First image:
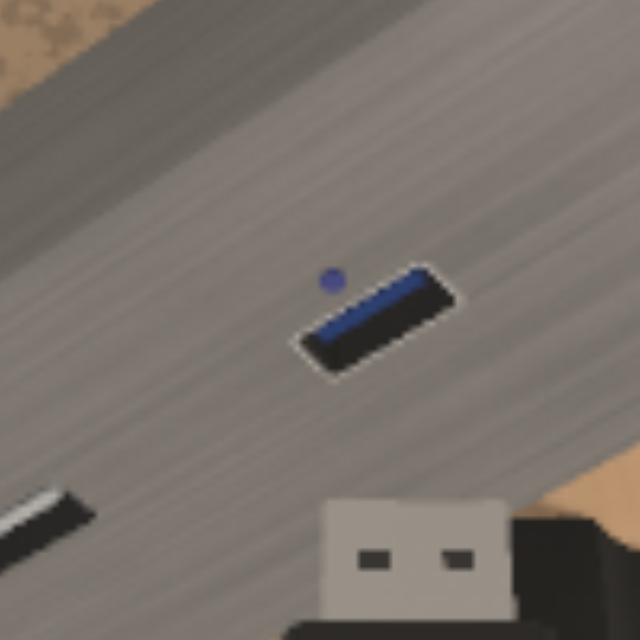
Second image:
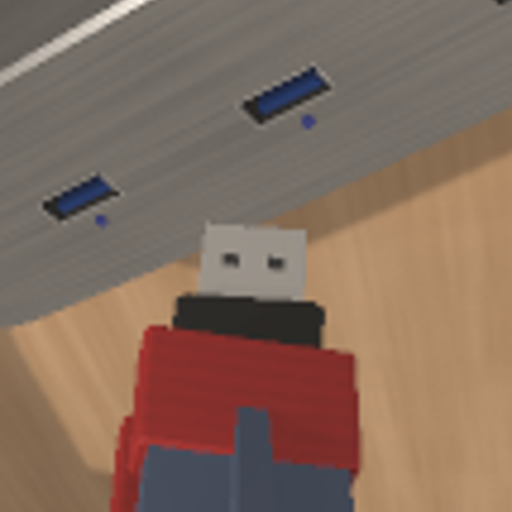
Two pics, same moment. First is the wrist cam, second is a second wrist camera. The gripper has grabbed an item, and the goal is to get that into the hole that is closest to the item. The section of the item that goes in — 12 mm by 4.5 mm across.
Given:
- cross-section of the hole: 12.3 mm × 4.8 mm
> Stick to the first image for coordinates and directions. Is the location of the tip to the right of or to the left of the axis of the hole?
Right
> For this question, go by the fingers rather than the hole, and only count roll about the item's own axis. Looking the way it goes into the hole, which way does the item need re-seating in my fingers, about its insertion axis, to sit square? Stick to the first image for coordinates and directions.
Clockwise
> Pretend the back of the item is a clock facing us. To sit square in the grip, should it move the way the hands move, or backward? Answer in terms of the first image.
It should move the way the hands move, 10°.
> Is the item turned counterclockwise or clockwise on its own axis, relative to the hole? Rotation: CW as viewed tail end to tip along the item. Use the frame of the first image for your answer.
Clockwise
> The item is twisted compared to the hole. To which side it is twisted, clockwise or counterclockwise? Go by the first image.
Clockwise
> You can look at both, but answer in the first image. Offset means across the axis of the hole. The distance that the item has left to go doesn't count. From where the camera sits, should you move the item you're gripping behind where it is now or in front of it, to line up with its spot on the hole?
Behind
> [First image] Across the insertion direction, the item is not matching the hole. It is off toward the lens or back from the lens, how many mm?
Toward the lens, 2.1 mm.
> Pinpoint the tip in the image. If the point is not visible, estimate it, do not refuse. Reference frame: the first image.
(414, 522)
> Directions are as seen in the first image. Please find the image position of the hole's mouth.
(376, 321)
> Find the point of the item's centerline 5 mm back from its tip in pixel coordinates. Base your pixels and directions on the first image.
(416, 576)
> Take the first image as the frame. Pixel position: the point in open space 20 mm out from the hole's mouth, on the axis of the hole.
(377, 511)
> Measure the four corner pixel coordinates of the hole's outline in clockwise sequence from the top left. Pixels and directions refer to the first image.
(293, 340), (422, 262), (461, 301), (333, 378)
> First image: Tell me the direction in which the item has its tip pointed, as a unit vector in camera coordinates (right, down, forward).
[-0.05, -0.50, 0.86]
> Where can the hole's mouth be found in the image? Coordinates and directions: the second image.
(285, 97)
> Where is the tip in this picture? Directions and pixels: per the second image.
(255, 237)
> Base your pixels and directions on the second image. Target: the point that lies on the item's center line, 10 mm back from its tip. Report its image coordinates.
(250, 303)
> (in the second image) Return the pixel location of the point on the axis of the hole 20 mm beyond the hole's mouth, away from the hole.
(278, 208)
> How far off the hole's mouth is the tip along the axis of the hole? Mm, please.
23.1 mm
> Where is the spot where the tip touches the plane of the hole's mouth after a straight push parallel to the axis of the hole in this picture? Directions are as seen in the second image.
(266, 107)
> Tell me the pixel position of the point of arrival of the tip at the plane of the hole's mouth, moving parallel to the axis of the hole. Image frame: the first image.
(409, 300)
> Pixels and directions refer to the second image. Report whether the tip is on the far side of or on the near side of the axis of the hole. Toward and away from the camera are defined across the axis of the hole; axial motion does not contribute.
Far side
